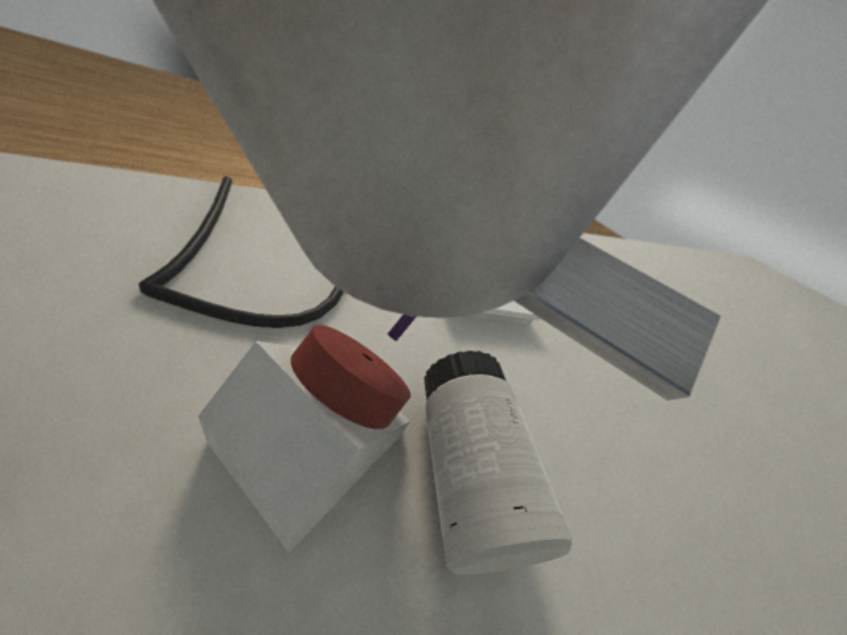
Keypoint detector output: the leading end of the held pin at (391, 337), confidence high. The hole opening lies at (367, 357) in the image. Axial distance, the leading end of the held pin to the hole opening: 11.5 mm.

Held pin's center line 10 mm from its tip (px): (407, 318)
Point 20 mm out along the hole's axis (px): (398, 316)
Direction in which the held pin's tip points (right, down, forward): [-0.63, 0.77, 0.00]
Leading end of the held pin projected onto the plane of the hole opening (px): (374, 360)
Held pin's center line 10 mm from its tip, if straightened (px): (406, 318)
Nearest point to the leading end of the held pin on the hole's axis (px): (385, 334)
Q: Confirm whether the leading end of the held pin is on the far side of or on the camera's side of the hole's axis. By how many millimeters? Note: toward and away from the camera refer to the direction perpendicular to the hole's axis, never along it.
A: Unclear from this view: somewhere between 2 mm to the camera's side and 8 mm to the far side. A closer look or another angle would help.
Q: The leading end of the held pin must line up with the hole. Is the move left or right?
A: Left
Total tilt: 2°
